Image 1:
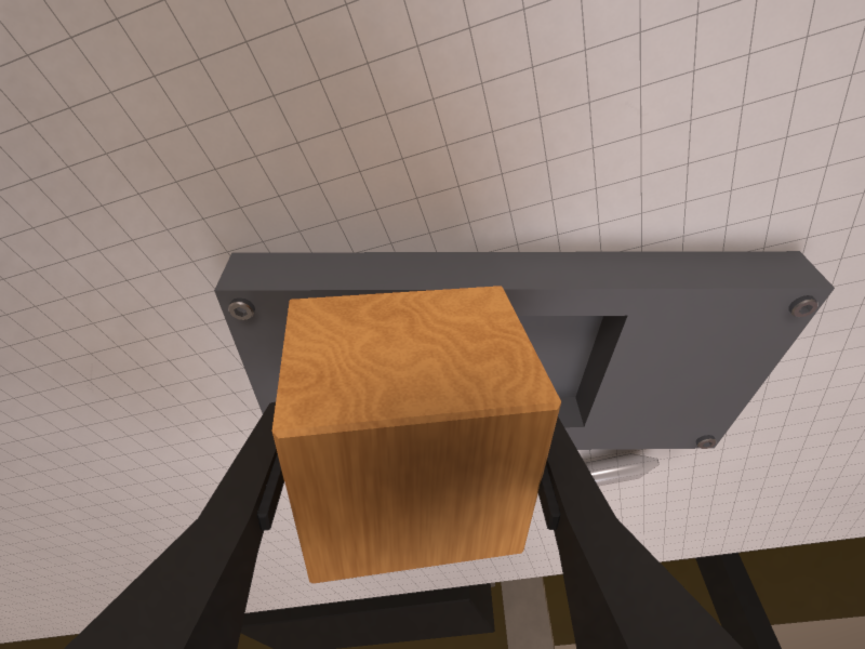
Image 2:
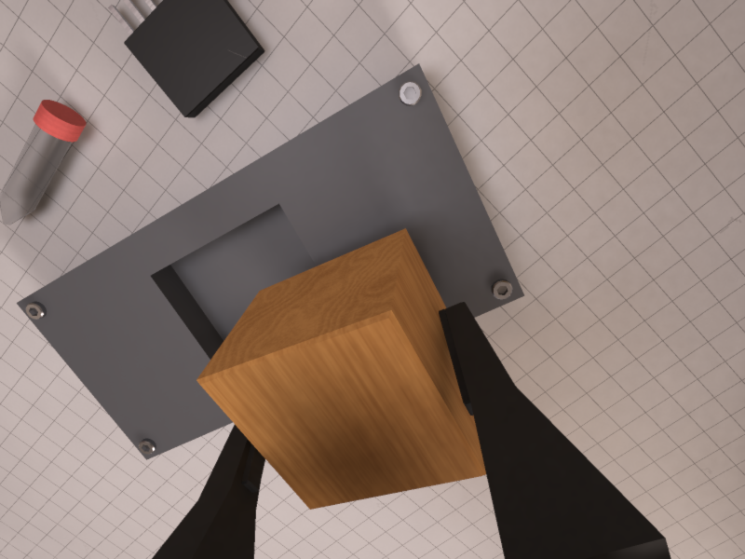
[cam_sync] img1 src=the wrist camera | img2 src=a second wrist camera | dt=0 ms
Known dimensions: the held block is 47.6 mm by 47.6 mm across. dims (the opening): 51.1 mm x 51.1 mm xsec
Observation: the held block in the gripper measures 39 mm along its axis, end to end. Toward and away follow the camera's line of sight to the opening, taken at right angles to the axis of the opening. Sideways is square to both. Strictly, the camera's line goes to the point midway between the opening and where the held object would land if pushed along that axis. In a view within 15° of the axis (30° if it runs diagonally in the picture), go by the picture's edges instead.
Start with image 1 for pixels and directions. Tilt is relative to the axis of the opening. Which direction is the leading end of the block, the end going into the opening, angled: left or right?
left
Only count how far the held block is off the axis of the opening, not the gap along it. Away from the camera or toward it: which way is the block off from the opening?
toward
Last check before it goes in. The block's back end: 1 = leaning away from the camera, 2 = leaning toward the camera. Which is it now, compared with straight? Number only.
2
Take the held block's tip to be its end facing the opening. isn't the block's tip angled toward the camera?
no
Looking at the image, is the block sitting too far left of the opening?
Yes
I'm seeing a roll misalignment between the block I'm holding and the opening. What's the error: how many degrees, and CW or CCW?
2° CW
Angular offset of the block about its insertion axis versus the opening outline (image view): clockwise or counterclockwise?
clockwise
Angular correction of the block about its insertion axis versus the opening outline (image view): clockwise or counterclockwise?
counterclockwise
